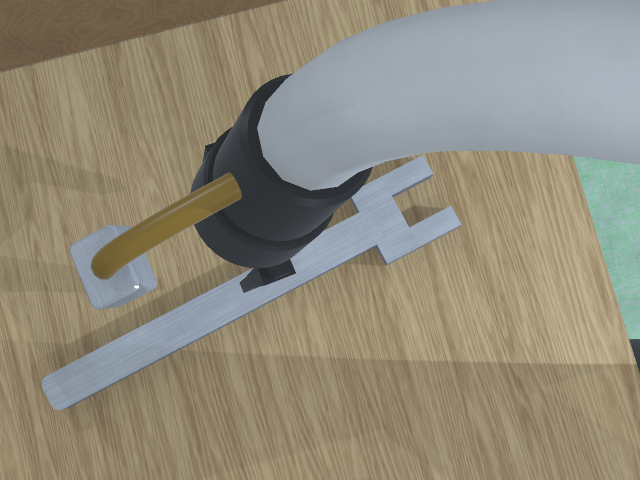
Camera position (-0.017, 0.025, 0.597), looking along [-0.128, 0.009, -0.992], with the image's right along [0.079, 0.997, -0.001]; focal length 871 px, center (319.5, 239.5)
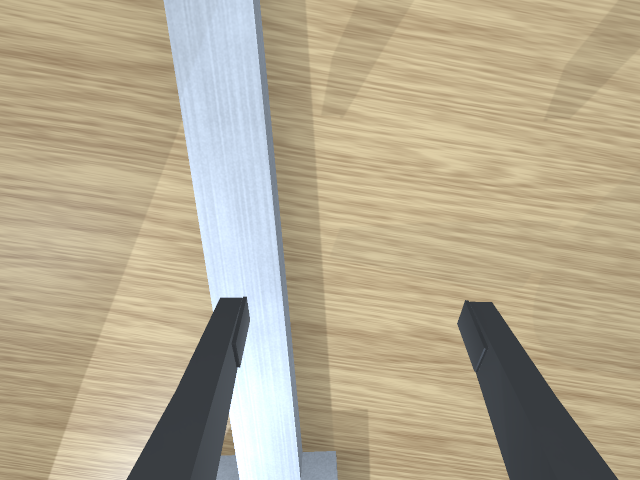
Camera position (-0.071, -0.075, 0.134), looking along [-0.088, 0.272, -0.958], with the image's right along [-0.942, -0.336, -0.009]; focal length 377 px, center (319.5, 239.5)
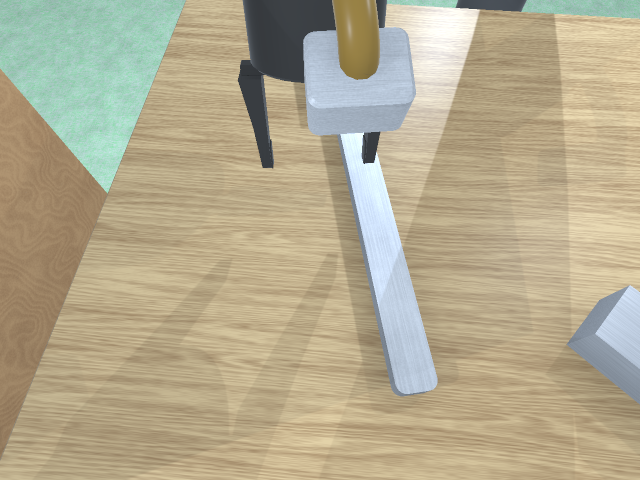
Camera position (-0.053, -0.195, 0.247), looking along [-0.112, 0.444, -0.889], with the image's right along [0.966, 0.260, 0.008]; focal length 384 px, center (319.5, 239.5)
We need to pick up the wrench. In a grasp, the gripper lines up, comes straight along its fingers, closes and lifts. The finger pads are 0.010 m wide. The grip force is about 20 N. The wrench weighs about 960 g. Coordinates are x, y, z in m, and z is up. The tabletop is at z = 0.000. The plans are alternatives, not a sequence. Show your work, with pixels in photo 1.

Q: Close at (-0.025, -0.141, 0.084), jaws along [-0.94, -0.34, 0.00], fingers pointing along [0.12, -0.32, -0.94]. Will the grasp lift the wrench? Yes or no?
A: Open fingertips: (16, 314) and (56, 411)
Their height above the table: 0.084 m
Way in: clear.
Between the pads: nothing. They close 0.072 m short of it.
Answer: No

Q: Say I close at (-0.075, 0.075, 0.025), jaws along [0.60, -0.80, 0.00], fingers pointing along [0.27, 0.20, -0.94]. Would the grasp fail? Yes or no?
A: Open fingertips: (354, 288) and (424, 227)
Their height above the table: 0.025 m
Way in: clear.
Between the pads: nothing. They close 0.010 m short of it.
Answer: Yes

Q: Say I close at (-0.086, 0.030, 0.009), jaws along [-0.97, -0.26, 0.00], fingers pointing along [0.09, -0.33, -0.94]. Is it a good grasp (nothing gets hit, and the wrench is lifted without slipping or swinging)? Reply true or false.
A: Open fingertips: (305, 208) and (335, 293)
Their height above the table: 0.009 m
Way in: clear.
The fingers overlap it by 0.007 m from their tips.
Width at the pads: 0.026 m
Once gripped, the pads press on it about 10° from head-on.
Weight: about 960 g
Center of mass: (266, 282)
That's more twist than the pads can resist.
Answer: false

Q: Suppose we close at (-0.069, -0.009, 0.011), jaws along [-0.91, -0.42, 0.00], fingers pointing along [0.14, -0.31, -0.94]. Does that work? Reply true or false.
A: Open fingertips: (242, 239) and (286, 319)
Their height above the table: 0.011 m
Way in: clear.
The fingers overlap it by 0.005 m from their tips.
Width at the pads: 0.024 m
Once gripped, the pads press on it head-on.
Weight: about 960 g
Center of mass: (266, 282)
The pads can hold that.
Answer: true
